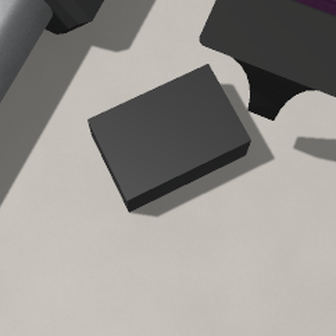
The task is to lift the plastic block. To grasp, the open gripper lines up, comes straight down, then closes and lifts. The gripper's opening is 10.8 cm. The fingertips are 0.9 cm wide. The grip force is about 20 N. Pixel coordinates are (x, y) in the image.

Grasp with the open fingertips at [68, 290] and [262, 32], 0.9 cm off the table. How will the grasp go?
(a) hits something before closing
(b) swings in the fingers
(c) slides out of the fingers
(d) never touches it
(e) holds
e
